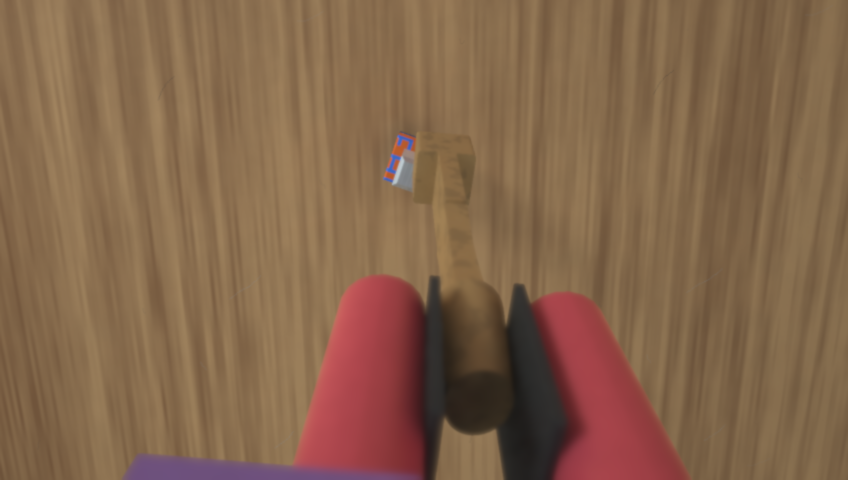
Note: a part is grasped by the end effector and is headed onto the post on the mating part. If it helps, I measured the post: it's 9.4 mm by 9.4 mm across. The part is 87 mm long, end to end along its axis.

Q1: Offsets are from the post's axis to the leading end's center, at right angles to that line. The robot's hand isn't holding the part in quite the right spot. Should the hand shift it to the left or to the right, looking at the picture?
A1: It should shift it to the left.
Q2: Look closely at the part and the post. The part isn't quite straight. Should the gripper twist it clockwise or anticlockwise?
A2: clockwise
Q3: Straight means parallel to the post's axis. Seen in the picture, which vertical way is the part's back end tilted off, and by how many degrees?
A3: Down, 18°
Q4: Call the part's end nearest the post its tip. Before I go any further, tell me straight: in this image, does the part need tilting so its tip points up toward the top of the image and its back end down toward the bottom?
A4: No
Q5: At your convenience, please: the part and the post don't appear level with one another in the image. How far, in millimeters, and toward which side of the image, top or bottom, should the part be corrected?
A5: Toward the bottom, 6 mm
